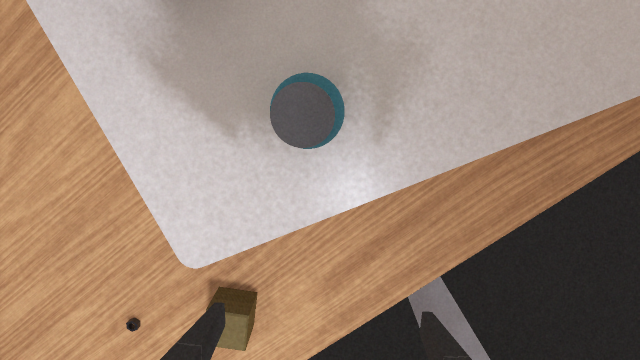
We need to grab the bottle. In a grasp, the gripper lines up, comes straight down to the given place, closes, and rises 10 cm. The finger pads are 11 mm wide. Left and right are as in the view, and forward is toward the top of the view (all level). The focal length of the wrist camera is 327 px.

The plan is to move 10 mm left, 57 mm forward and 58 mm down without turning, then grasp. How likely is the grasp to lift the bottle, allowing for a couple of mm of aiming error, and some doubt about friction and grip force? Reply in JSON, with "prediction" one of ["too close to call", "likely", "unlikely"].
{"prediction": "unlikely"}
